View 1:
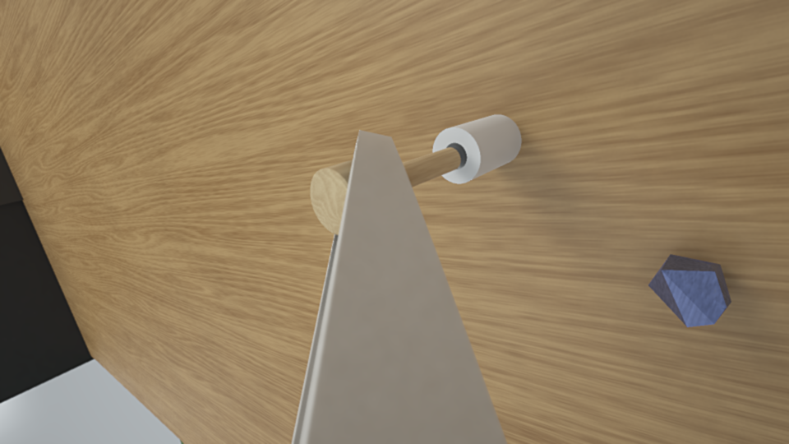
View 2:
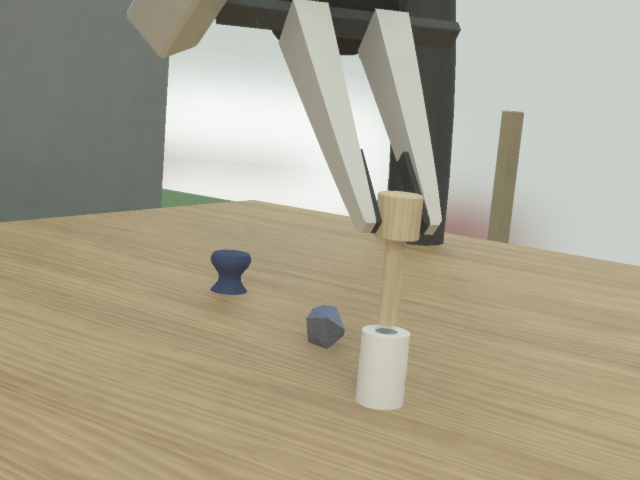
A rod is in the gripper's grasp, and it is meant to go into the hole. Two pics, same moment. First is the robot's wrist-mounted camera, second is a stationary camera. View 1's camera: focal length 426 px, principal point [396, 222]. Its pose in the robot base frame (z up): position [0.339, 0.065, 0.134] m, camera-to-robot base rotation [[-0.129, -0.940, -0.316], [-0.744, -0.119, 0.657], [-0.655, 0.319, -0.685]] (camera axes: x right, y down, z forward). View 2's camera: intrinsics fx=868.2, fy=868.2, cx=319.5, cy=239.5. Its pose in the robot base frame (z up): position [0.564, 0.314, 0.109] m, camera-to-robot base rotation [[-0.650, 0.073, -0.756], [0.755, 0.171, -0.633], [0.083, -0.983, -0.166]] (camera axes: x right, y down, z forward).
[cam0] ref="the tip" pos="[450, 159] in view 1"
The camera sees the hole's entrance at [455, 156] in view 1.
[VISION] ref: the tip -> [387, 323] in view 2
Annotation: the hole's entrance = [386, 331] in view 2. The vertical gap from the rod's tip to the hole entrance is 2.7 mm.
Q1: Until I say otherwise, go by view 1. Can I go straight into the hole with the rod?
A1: Yes. It's lined up and straight, so guide it straight in.
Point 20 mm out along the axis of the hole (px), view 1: [414, 171]
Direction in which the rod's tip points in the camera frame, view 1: [0.66, -0.31, 0.68]
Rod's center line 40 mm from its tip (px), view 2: [398, 214]
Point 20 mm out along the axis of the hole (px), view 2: [391, 277]
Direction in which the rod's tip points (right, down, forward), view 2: [-0.09, 0.98, 0.17]
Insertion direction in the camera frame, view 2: [-0.08, 0.98, 0.17]
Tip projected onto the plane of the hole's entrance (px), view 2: [386, 331]
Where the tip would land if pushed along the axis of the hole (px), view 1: [455, 157]
